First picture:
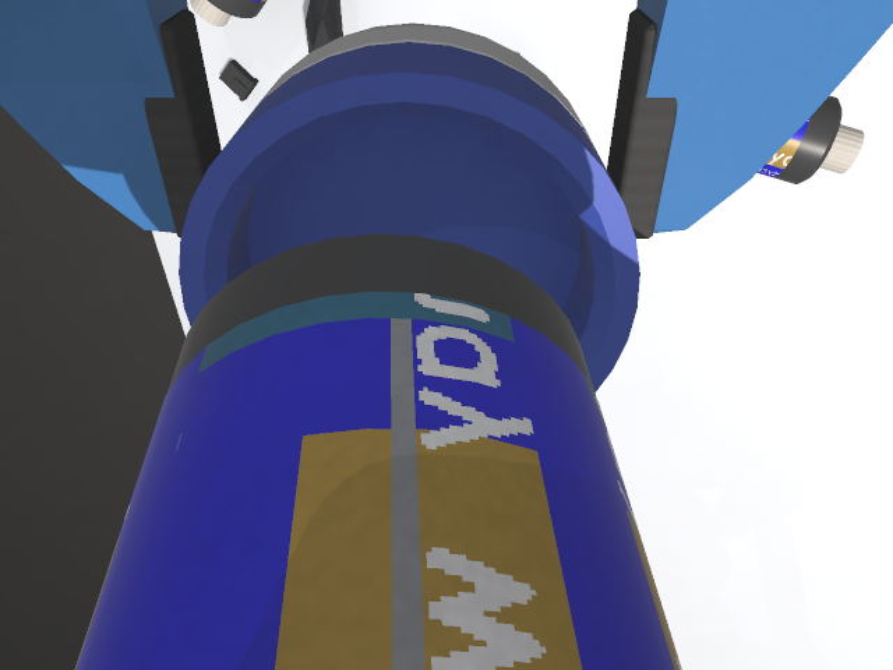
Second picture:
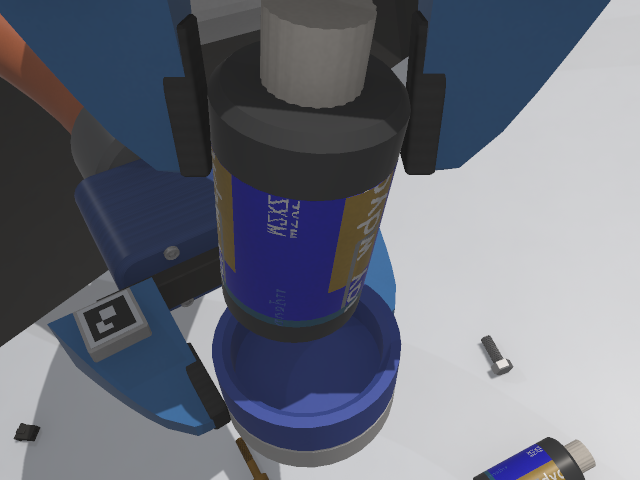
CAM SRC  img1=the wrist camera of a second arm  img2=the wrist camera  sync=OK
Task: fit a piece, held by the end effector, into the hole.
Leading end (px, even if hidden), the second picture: (291, 287)
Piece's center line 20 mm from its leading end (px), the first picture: (385, 607)
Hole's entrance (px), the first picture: (410, 308)
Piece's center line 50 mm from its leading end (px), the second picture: (309, 111)
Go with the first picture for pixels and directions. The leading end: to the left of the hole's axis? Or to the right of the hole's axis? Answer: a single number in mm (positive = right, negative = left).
-2
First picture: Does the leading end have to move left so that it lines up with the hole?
No
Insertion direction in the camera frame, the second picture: [0.02, 0.72, 0.69]
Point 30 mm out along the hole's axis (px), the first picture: (393, 523)
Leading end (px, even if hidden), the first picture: (386, 384)
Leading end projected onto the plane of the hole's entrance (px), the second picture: (295, 330)
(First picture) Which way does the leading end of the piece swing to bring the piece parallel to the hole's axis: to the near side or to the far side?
Far side
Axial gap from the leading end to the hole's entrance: 18 mm
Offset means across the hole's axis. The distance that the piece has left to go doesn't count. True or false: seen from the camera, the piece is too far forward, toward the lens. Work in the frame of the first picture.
True
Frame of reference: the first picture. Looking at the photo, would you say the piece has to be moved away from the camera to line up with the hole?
Yes
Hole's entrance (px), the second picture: (306, 337)
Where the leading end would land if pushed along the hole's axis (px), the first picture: (398, 280)
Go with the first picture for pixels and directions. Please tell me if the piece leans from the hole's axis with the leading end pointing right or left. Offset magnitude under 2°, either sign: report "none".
Left
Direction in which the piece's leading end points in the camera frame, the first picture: [-0.06, -0.66, 0.75]
